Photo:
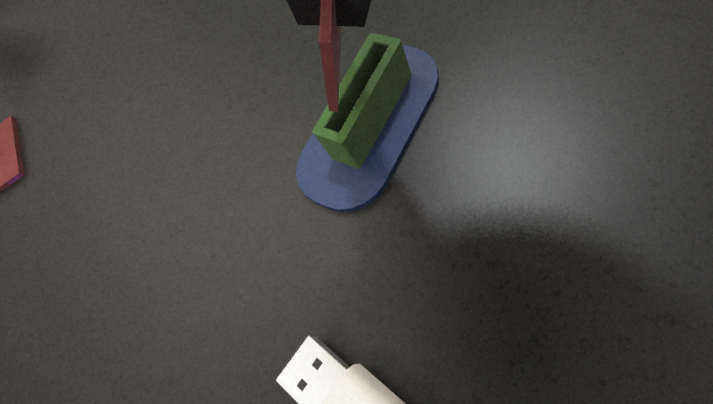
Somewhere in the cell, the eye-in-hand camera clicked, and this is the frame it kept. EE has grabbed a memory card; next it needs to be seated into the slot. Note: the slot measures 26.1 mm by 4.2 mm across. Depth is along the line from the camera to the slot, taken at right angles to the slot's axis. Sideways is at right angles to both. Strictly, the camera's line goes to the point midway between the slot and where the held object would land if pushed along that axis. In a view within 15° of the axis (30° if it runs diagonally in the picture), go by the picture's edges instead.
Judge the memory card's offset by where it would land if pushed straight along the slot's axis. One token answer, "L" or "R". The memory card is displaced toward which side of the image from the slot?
L
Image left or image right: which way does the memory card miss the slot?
Image left
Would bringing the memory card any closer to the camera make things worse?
No
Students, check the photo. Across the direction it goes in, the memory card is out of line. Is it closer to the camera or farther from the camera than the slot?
Farther
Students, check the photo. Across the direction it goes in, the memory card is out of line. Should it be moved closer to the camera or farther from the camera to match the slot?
Closer
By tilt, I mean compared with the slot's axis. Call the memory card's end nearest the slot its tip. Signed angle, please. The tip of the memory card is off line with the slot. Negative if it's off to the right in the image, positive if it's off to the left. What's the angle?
11°
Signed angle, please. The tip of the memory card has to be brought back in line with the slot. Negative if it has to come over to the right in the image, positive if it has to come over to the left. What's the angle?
-11°
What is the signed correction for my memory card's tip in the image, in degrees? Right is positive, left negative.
11°
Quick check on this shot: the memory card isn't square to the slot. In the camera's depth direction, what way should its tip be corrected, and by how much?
Toward the camera, 20°
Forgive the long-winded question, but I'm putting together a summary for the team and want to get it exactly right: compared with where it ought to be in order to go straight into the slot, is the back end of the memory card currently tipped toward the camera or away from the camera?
Toward
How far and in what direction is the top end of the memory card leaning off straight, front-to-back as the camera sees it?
20° toward the camera
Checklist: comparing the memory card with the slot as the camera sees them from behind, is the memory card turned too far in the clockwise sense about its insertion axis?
No
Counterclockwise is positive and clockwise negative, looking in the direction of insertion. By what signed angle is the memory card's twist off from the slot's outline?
+26°
